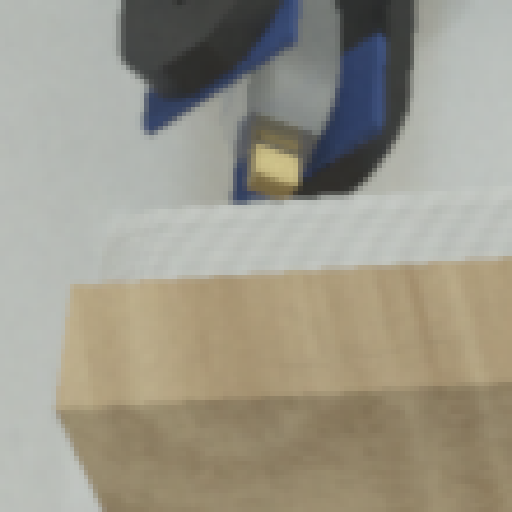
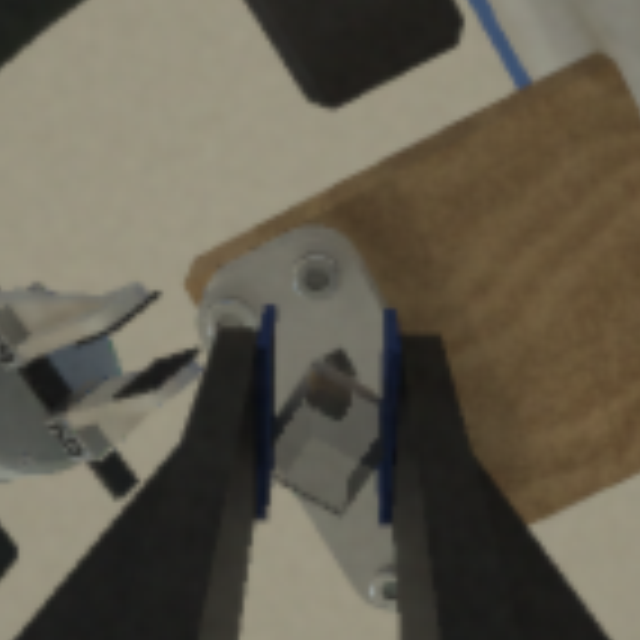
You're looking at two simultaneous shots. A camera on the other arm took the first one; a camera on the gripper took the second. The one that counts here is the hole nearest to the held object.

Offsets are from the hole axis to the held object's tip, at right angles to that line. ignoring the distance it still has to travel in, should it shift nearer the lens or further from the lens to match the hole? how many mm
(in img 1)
nearer the lens, 3.4 mm
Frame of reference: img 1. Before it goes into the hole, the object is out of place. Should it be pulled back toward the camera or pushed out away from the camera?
Pulled back
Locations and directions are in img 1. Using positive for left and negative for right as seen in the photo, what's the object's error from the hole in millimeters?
+5.7 mm
